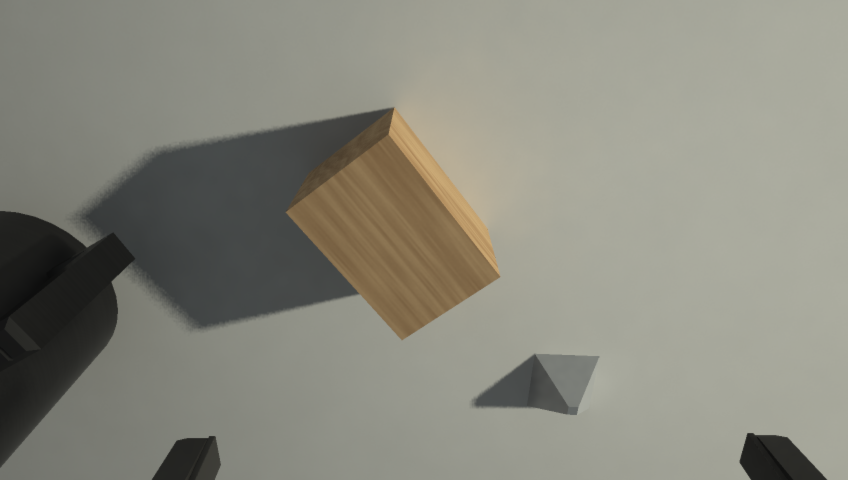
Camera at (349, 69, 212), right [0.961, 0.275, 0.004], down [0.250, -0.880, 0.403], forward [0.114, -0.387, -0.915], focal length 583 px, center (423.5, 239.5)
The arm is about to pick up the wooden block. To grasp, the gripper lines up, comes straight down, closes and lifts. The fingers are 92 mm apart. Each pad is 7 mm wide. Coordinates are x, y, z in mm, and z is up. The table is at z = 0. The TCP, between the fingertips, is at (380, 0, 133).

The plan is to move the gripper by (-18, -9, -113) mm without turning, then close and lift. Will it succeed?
Yes.

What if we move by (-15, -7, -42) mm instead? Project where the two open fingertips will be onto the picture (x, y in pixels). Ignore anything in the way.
(205, 332) and (584, 330)

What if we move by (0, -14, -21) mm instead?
(241, 423) and (662, 421)

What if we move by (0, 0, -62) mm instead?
(290, 284) and (628, 282)
